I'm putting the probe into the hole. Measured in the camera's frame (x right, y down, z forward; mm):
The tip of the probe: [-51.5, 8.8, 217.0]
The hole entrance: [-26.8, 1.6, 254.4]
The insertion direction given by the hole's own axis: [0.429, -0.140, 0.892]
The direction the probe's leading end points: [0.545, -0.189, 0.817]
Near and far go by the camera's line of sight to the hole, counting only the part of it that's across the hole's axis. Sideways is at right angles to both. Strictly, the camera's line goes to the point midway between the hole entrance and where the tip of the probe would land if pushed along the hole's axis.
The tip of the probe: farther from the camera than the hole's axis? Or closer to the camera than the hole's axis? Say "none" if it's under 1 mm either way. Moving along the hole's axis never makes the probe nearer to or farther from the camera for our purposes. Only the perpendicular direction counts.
farther
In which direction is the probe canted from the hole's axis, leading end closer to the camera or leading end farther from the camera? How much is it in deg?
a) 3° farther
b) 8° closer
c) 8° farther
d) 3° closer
b
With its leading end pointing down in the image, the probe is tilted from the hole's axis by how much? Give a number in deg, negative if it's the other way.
-1
